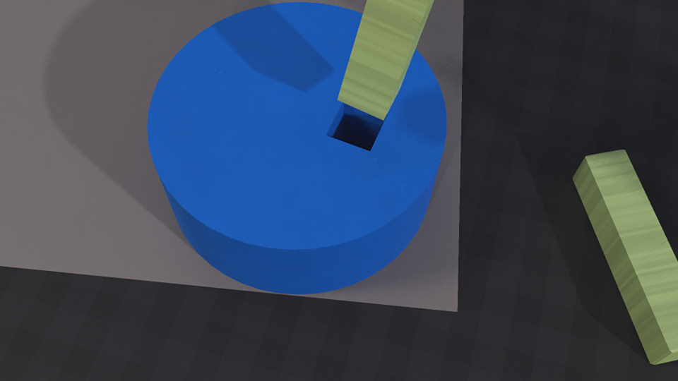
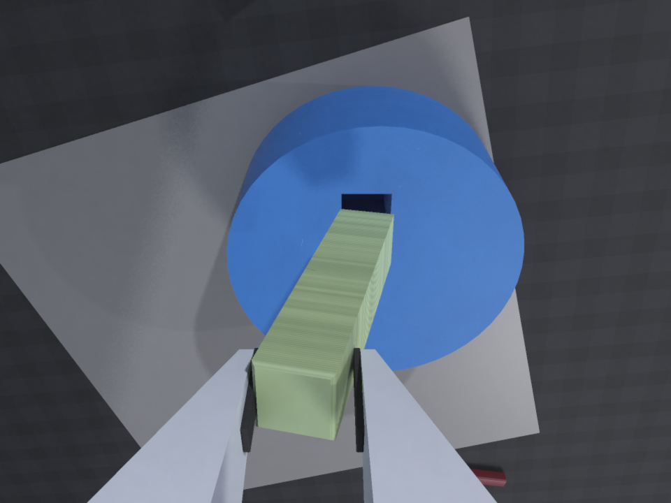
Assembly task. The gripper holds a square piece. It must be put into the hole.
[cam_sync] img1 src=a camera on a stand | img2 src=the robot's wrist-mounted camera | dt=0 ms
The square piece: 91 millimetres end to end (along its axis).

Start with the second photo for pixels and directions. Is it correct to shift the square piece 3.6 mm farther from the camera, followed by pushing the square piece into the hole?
Not yet. Tilt the square piece's tail end 12° right and 8° farther from the camera, pivoting on its leading end. Then make that move, and guide it straight in.

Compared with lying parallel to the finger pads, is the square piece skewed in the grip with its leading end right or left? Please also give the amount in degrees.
right, 13°
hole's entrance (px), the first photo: [356, 124]
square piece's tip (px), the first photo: [368, 96]
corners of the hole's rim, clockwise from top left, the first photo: [344, 99], [387, 114], [370, 151], [325, 135]
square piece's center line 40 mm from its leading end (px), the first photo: [397, 12]
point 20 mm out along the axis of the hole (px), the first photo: [358, 95]
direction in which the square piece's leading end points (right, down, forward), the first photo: [-0.21, 0.61, 0.77]
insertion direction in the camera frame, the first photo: [-0.02, 0.48, 0.88]
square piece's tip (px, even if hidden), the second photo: [366, 235]
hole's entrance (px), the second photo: [366, 215]
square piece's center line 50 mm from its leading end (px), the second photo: [334, 307]
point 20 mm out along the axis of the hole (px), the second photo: [368, 243]
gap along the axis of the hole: 19.9 mm
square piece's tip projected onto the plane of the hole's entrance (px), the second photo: [364, 207]
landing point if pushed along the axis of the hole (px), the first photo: [365, 126]

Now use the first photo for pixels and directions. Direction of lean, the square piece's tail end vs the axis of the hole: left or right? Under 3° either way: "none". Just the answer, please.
right

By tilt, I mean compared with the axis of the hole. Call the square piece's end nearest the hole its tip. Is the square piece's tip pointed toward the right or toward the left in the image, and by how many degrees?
Toward the left, 10°
